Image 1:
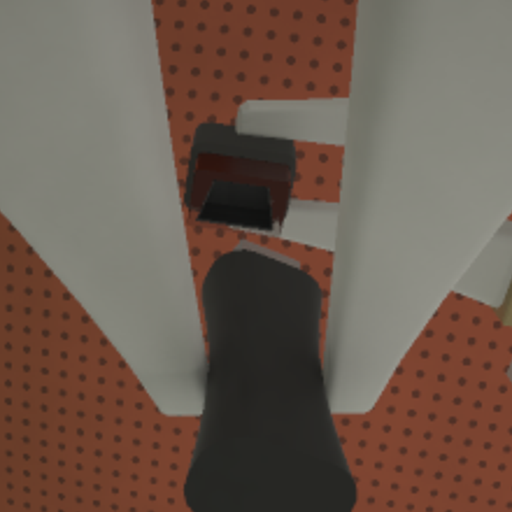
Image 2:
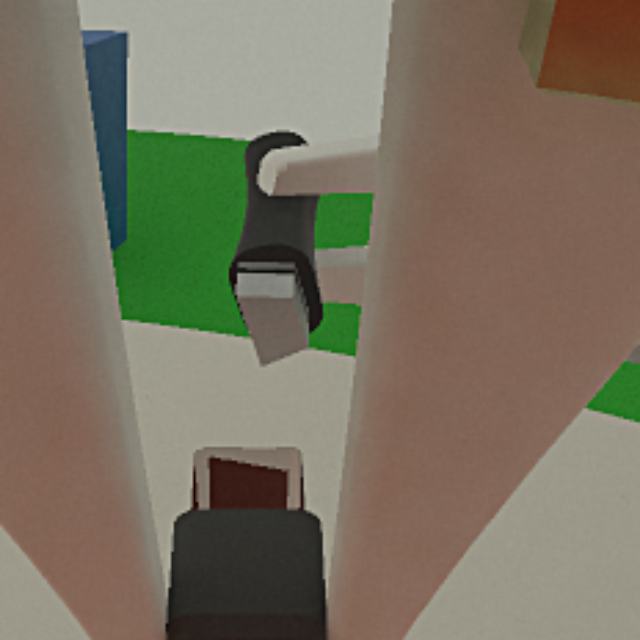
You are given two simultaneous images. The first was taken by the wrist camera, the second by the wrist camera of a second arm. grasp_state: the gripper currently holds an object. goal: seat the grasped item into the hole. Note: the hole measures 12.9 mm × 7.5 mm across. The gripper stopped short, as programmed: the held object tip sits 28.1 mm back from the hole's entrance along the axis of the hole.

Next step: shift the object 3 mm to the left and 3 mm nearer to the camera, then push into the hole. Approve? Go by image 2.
Not yet. That move goes the wrong way. Tilt the object's rear end 2° to the left, pivoting on its tip. Twist it 15° anticlockwise, as seen from its rear end. Shift the object 3 mm to the left and 3 mm further from the camera. Then slide it straight in.

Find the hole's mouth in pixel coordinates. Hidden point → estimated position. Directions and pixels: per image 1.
(238, 205)

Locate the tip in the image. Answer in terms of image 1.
(260, 269)

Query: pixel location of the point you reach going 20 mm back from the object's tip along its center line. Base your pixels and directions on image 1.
(263, 344)

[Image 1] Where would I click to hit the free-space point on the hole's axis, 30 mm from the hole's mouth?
(233, 291)

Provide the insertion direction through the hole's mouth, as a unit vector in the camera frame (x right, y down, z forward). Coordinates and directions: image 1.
[-0.04, -0.64, 0.77]

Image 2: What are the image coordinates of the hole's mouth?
(249, 503)

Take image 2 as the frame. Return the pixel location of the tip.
(274, 328)

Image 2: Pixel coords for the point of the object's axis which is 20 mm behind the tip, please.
(279, 249)

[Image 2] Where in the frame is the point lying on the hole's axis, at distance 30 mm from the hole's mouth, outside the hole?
(250, 340)

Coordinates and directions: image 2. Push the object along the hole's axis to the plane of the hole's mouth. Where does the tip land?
(278, 480)

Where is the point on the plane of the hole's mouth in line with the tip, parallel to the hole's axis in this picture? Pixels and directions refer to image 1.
(260, 191)

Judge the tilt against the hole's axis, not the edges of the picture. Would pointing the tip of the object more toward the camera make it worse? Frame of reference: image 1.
No
